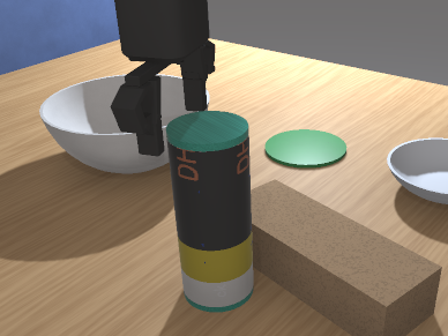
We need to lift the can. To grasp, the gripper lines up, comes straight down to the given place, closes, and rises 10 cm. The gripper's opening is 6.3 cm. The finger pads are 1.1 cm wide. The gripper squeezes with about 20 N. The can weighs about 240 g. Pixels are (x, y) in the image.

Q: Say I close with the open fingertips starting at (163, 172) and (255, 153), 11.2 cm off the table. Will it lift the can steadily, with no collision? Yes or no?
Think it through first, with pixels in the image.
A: Way in: clear.
The fingers overlap it by 2.2 cm from their tips.
Width at the pads: 5.1 cm
Once gripped, the pads press on it about 10° from head-on.
Weight: about 240 g
Center of mass: (213, 214), 0.8 cm horizontally from the middle of where it's gripped
The pads can hold that.
Answer: Yes
